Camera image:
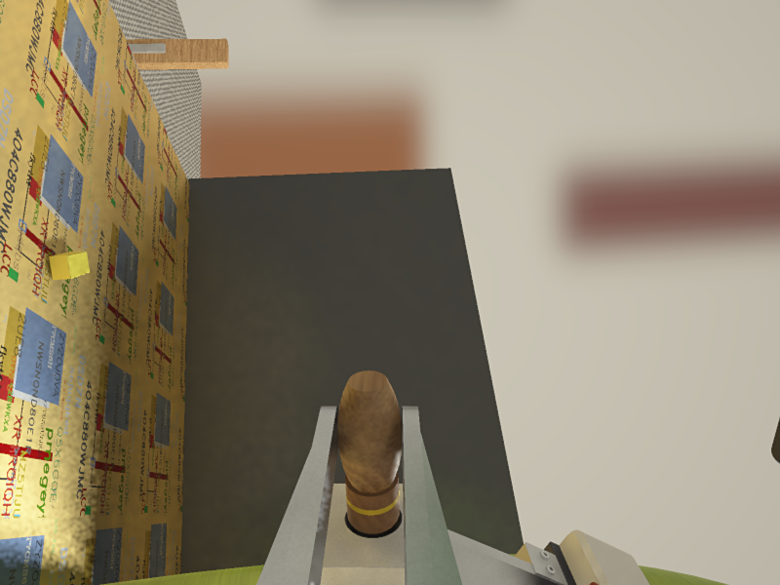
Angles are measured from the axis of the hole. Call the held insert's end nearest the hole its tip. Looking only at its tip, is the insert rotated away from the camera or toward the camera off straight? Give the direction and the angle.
Away from the camera, 5.4°
